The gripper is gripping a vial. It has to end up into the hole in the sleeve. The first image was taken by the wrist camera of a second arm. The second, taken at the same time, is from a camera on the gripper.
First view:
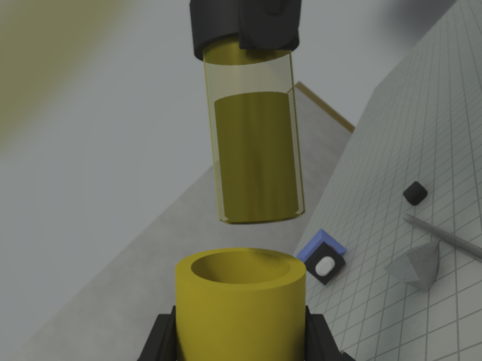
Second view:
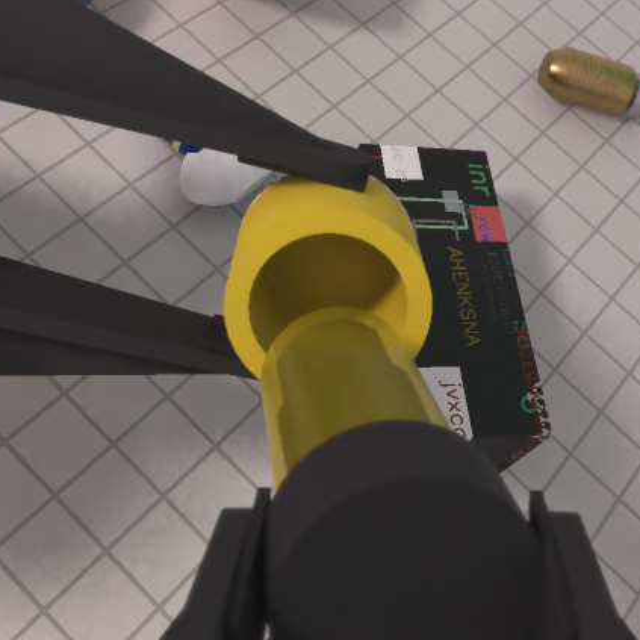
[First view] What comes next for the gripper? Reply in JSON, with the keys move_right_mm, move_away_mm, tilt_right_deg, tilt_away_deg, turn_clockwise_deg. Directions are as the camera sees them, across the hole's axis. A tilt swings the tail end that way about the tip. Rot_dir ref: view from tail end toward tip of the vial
{"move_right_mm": -6.4, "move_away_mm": -2.9, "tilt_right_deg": 5, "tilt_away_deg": -5, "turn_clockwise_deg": 0}
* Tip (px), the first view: [262, 218]
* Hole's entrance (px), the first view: [240, 265]
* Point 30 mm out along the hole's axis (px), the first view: [240, 165]
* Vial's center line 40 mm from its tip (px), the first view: [249, 85]
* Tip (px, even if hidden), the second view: [336, 376]
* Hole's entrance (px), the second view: [328, 308]
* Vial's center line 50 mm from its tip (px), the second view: [388, 535]
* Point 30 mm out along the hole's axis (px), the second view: [330, 384]
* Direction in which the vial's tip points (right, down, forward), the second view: [-0.16, -0.20, 0.97]
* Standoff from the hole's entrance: 14 mm
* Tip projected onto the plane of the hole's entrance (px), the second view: [334, 342]
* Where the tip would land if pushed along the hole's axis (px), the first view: [261, 262]
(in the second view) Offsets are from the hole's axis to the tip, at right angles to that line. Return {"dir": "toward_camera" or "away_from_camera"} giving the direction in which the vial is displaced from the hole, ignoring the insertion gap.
{"dir": "away_from_camera"}
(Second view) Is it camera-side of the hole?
No.
